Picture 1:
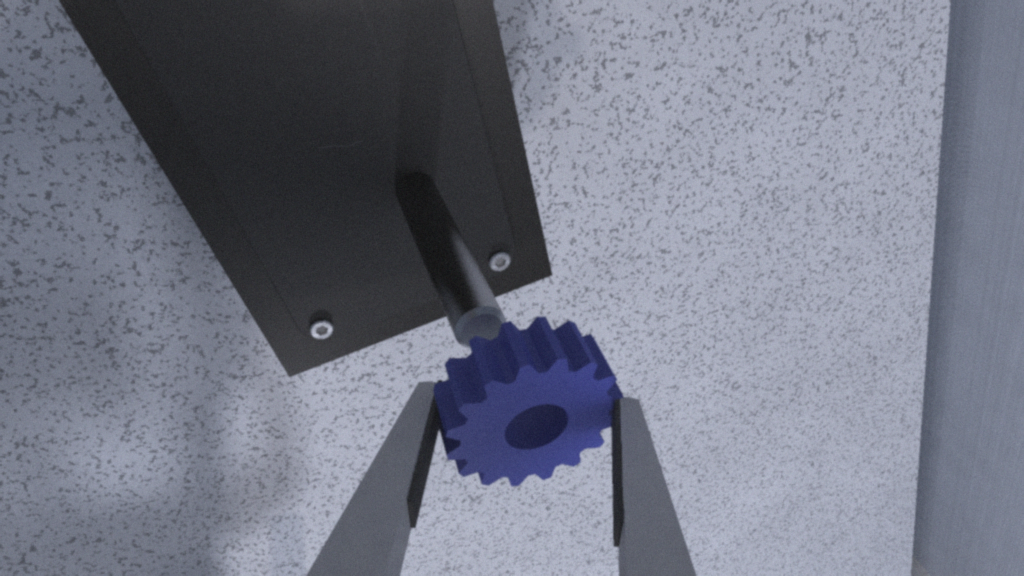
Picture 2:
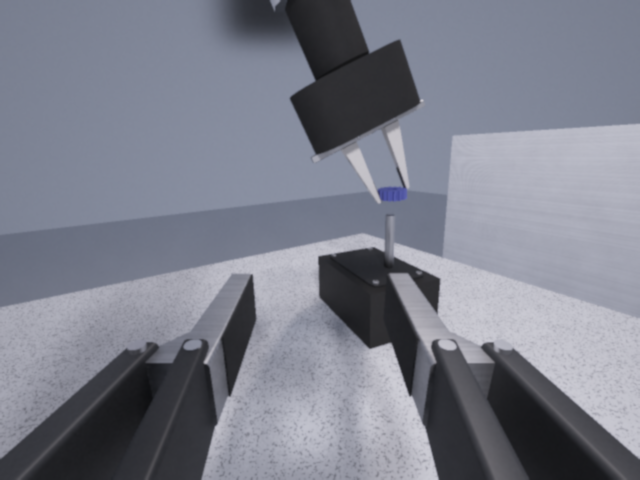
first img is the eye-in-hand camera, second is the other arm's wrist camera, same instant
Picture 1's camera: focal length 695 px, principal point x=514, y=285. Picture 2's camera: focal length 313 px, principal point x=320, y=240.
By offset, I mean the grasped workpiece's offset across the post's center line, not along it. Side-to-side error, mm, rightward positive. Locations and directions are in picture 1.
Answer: 2 mm
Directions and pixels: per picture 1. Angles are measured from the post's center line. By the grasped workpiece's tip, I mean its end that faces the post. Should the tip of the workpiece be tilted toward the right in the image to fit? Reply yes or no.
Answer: no
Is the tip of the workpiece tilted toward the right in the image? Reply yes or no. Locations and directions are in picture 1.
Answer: yes
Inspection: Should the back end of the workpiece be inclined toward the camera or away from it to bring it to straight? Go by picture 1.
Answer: The back end should be inclined 2.1° toward the camera.
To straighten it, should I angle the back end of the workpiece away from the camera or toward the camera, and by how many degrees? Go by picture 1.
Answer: Toward the camera, 2.1 degrees
